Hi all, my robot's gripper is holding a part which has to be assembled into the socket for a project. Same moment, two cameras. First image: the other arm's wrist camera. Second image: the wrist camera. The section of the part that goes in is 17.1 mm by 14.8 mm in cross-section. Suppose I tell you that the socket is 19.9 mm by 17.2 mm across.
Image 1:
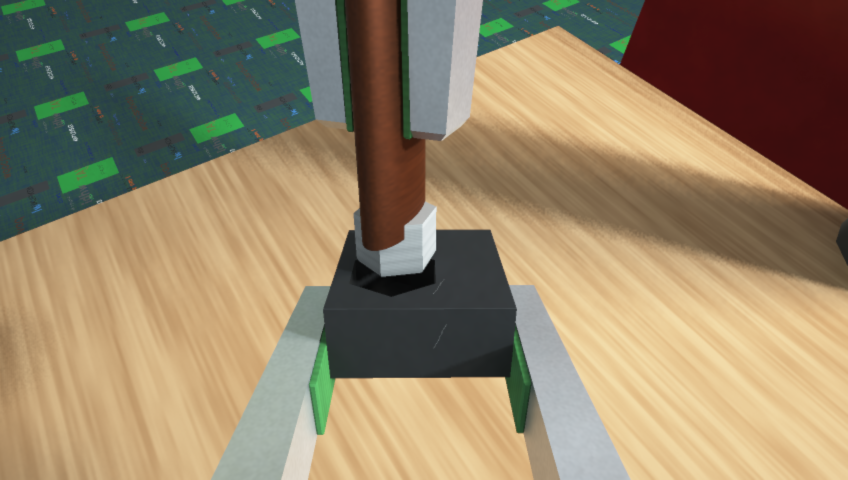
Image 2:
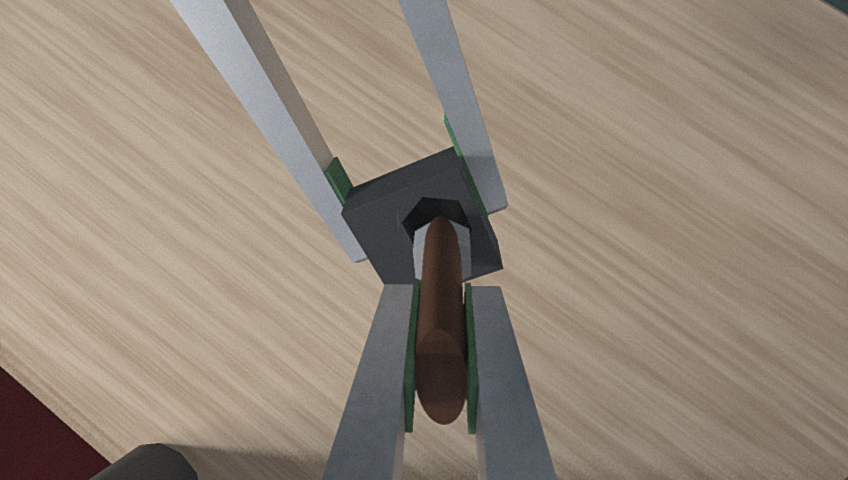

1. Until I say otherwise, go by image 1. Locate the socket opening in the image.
[393, 271]
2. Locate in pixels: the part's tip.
[396, 257]
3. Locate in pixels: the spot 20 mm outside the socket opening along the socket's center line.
[391, 178]
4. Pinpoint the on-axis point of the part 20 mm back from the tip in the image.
[394, 169]
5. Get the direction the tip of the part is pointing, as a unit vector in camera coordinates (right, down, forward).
[0.00, 0.88, 0.48]
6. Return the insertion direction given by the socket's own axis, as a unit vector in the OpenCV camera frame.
[0.00, 0.90, 0.43]
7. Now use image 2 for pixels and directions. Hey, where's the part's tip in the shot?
[442, 242]
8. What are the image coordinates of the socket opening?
[437, 226]
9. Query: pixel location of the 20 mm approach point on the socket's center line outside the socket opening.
[437, 268]
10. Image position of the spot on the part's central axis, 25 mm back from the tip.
[442, 294]
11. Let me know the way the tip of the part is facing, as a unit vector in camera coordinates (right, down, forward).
[0.04, -0.49, 0.87]
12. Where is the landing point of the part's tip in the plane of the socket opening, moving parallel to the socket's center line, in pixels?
[442, 240]
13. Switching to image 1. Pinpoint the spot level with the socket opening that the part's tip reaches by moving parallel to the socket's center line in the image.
[397, 259]
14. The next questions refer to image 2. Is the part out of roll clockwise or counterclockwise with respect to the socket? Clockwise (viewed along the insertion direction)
clockwise
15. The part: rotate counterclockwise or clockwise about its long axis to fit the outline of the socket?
counterclockwise
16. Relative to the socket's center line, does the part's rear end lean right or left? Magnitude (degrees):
1° left
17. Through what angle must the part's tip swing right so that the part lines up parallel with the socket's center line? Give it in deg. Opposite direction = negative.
-1
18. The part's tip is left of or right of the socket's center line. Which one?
right
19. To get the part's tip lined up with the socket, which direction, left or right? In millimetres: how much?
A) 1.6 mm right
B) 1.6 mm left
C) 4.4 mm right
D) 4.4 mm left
B
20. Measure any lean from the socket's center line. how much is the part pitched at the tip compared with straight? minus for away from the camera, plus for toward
-3°
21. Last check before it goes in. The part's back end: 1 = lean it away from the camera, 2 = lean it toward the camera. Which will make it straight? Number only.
1
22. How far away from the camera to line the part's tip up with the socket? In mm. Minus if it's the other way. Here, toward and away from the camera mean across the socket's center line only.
-4.9
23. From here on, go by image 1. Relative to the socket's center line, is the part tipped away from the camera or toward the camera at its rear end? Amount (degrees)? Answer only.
3° toward
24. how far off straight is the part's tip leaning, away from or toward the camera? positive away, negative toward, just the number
+3°
